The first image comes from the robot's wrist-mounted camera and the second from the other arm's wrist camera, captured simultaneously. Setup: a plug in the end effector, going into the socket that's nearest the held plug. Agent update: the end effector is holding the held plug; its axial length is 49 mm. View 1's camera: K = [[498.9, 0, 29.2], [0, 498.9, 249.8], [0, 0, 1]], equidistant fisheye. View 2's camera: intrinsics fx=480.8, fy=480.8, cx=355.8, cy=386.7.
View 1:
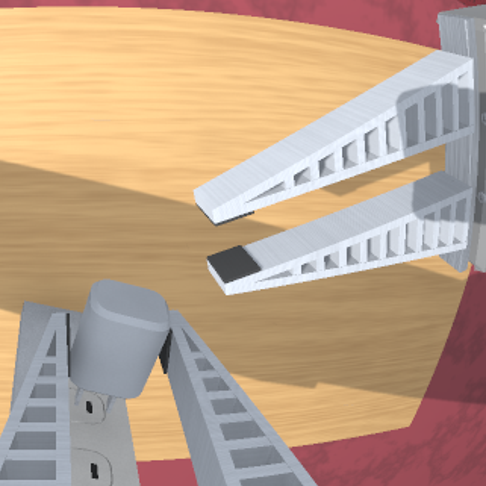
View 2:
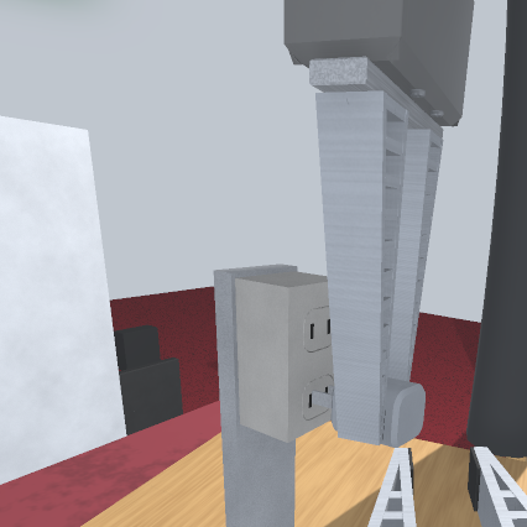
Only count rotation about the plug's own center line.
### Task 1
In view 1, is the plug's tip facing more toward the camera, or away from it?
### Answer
away
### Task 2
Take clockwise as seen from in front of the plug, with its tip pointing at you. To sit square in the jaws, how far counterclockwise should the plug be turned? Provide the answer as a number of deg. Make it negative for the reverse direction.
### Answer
-6
